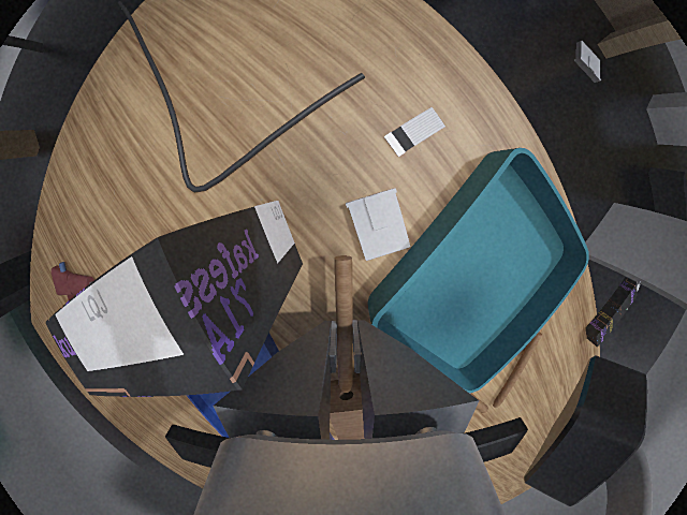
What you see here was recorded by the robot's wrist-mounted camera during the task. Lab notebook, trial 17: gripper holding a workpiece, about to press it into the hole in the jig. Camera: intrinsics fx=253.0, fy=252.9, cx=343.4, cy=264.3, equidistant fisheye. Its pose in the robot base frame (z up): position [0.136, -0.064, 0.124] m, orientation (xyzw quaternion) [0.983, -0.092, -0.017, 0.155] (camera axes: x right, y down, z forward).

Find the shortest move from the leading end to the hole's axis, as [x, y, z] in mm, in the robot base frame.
[-0.1, 0.0, 2.2]
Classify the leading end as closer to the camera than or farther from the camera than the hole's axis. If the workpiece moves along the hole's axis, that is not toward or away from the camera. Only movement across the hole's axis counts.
Farther
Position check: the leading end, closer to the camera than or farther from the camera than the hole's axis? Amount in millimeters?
2.1 mm farther
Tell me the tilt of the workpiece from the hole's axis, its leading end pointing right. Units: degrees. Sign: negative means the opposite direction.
-9.7
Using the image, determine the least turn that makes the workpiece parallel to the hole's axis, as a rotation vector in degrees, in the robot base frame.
[0, 0, 10]
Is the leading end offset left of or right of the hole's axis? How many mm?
0.5 mm right
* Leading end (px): (345, 389)
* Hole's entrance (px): (346, 395)
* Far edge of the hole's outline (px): (345, 390)
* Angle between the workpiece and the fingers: 90.0 degrees
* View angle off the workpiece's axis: 44.2 degrees
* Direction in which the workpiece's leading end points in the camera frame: [0.02, 0.95, 0.30]
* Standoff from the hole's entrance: 2.5 mm
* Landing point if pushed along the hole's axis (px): (346, 392)
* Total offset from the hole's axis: 2.2 mm
